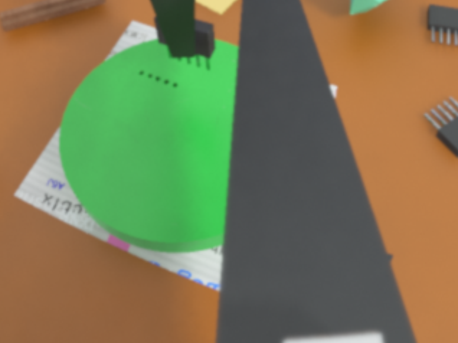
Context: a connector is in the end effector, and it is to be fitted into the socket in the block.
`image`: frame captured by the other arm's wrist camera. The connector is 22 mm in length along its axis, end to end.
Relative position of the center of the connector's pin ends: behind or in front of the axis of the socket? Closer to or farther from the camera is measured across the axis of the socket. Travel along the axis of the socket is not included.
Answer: in front

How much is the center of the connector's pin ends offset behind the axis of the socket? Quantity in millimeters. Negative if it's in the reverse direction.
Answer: -8

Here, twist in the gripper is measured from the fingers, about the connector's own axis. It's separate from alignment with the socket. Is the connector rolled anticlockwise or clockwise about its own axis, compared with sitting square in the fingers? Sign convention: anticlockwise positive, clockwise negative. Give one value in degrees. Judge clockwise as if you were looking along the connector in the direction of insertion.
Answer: -25

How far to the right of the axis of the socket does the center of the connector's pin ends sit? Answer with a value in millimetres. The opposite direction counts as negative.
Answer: 12

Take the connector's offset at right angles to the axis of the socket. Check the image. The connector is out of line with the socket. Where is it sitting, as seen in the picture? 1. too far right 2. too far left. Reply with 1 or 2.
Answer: 1
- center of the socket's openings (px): (157, 78)
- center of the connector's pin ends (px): (189, 62)
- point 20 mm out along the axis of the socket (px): (150, 44)
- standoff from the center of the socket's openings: 17 mm
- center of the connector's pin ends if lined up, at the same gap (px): (151, 49)
